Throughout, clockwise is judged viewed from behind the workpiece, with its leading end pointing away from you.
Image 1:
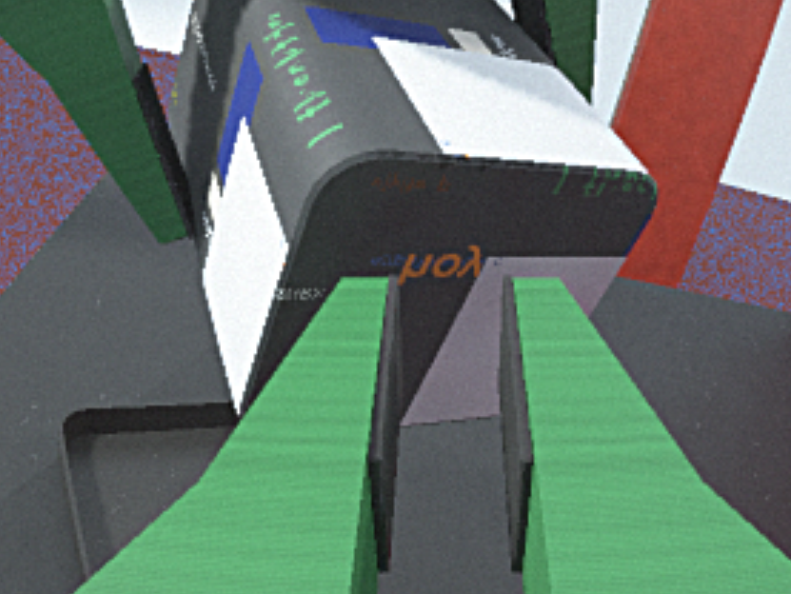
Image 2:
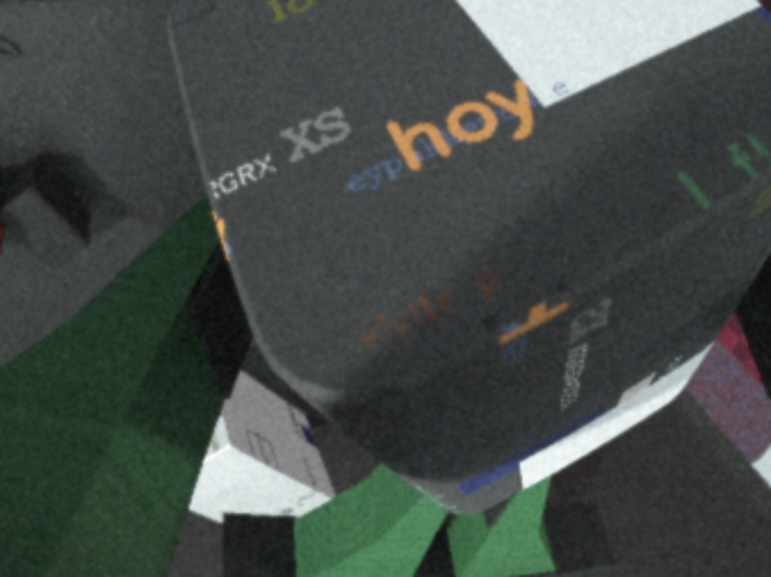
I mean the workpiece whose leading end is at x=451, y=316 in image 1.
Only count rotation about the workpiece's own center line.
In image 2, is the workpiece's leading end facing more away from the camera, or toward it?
Away

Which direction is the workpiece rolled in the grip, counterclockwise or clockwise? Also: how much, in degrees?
Counterclockwise, 29 degrees
